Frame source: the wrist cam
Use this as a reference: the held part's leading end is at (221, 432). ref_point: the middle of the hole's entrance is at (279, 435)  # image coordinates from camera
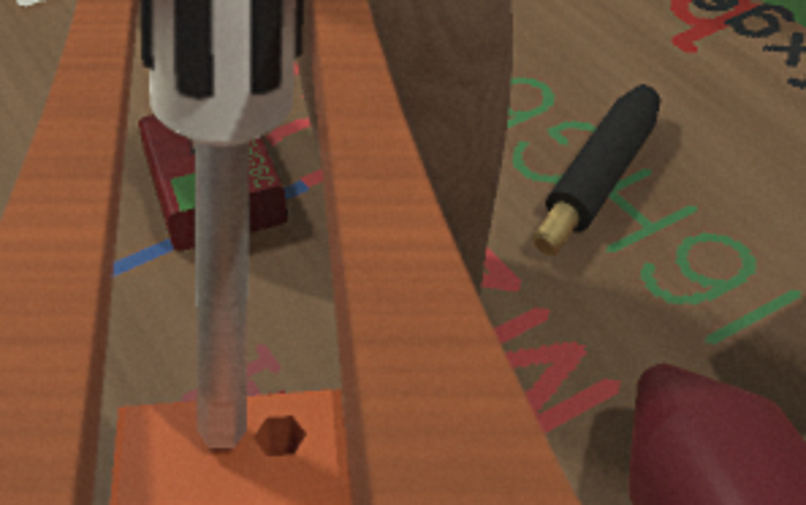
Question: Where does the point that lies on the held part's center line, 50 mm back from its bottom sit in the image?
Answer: (221, 165)
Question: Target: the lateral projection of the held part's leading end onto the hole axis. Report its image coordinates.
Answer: (278, 428)
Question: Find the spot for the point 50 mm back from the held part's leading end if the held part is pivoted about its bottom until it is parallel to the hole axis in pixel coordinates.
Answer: (180, 175)
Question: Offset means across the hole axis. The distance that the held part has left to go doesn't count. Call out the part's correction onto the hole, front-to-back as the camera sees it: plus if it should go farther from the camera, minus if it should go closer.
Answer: -1.0 mm
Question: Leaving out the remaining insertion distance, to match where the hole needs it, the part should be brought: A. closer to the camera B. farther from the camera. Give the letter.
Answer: A
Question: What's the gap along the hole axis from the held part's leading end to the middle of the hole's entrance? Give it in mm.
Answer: 1.6 mm
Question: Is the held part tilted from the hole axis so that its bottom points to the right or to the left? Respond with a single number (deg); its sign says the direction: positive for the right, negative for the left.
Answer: -7
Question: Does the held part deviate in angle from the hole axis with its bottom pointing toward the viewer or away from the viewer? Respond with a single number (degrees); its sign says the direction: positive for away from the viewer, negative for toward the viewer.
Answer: -1
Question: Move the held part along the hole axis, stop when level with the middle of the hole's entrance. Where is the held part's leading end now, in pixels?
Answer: (223, 440)
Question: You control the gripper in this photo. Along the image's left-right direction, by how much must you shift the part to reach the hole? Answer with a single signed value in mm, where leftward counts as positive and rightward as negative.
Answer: -8.8 mm
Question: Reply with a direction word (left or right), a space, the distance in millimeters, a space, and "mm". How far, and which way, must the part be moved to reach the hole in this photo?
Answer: right 8.8 mm
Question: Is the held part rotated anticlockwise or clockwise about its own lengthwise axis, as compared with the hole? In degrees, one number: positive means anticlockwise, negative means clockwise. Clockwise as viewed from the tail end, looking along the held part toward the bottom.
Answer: 0
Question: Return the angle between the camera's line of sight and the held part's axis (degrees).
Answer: 43°
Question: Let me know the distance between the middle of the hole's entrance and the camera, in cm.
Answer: 24.9 cm
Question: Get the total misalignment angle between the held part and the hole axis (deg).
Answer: 7°
